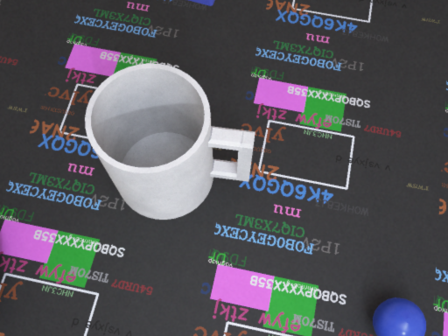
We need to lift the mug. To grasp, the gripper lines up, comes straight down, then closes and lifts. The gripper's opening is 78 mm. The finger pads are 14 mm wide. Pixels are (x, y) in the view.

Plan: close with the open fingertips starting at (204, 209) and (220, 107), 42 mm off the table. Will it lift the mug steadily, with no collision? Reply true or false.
true
